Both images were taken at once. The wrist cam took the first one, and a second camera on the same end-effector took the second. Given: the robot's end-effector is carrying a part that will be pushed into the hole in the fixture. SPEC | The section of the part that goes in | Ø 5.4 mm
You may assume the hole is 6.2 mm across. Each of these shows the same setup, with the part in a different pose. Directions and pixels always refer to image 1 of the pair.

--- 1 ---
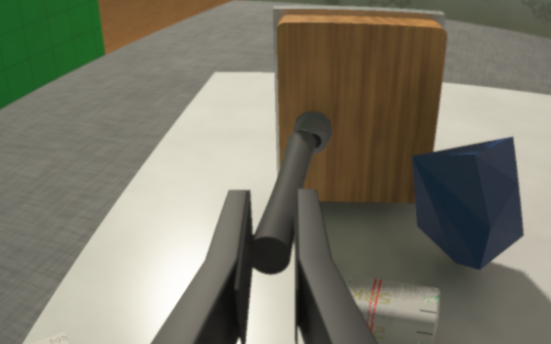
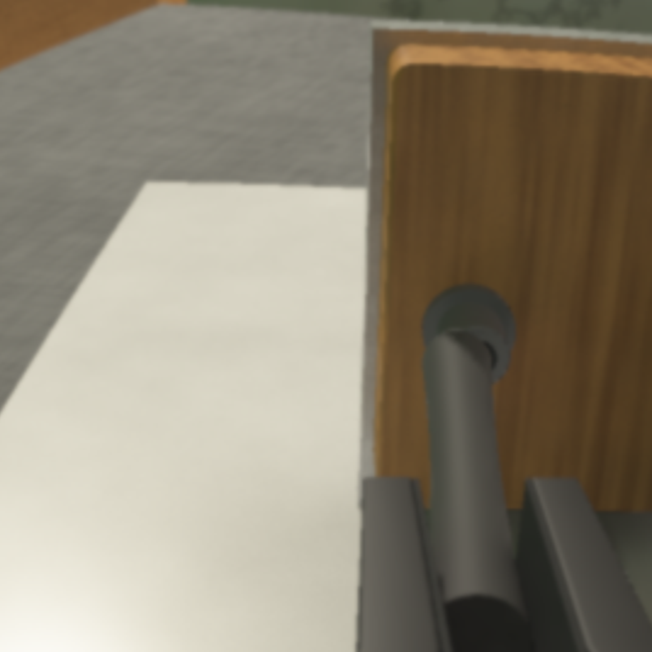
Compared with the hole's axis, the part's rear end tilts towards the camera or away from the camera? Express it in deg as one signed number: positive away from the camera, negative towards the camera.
-7

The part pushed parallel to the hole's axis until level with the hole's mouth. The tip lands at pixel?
(303, 135)

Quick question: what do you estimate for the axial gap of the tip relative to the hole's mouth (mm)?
0.5 mm

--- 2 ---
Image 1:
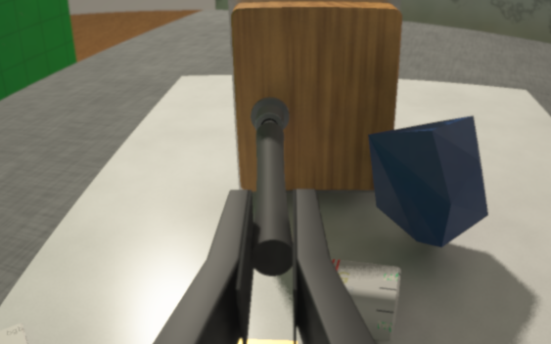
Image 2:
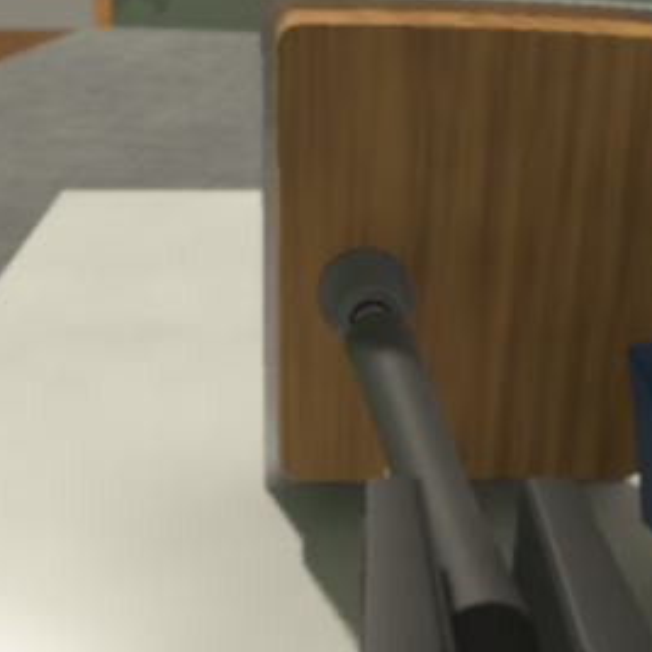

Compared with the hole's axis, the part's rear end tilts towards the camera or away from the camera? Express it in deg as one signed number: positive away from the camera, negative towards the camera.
-3

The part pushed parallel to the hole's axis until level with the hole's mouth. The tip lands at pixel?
(269, 126)

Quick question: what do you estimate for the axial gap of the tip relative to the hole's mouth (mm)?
0.8 mm

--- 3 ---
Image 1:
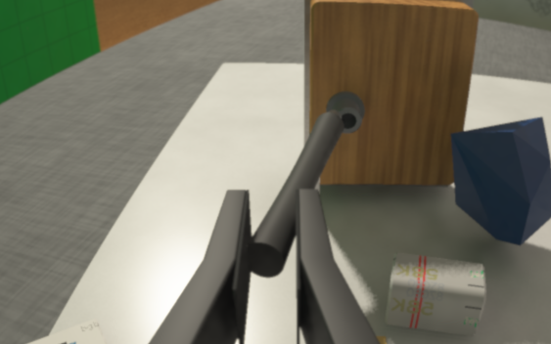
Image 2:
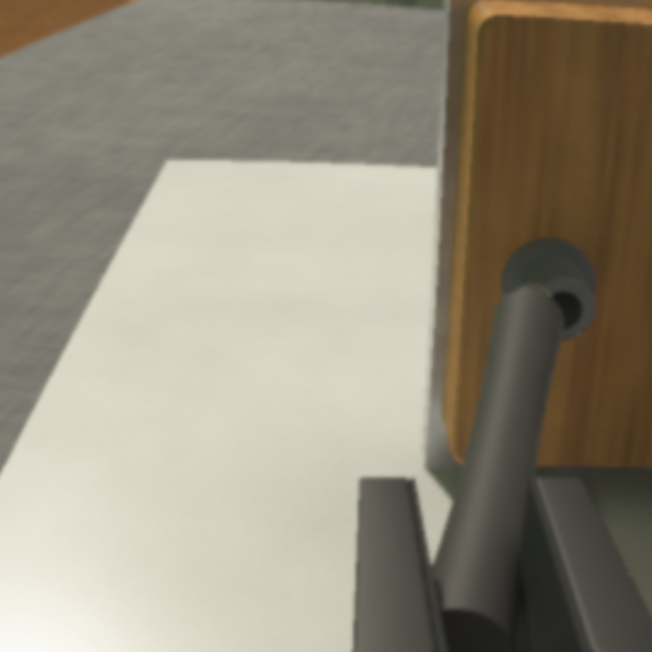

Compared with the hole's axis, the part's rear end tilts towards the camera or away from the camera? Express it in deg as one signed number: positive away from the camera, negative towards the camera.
-3

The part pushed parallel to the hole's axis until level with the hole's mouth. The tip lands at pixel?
(333, 113)

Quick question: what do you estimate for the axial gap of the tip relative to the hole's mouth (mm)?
3.2 mm

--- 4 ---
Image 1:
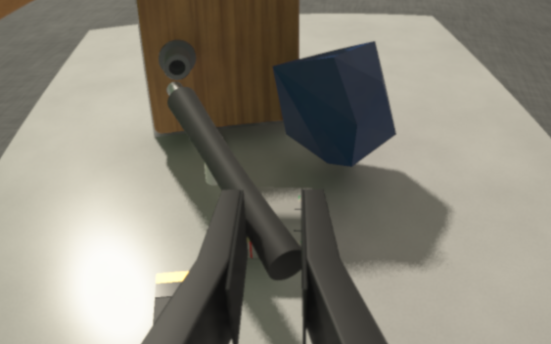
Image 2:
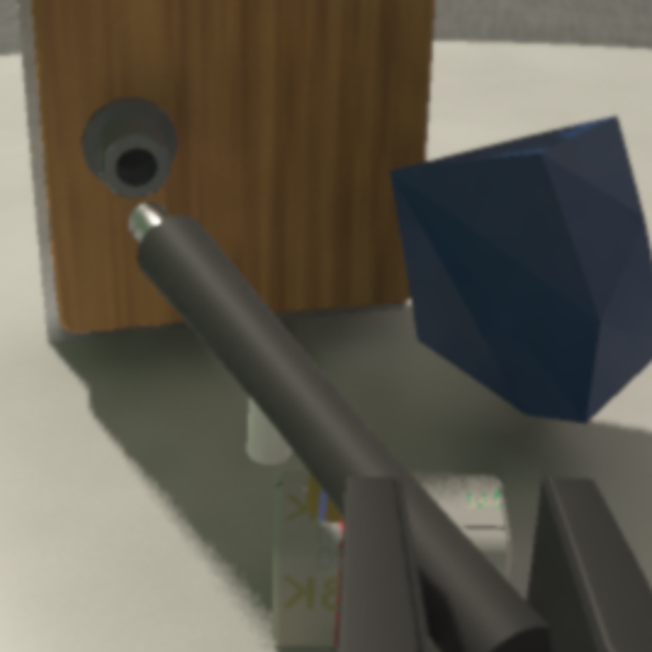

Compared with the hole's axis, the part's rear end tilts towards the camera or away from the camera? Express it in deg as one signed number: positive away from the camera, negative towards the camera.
5

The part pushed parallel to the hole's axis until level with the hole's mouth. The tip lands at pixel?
(174, 65)

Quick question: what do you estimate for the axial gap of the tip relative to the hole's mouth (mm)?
20.7 mm
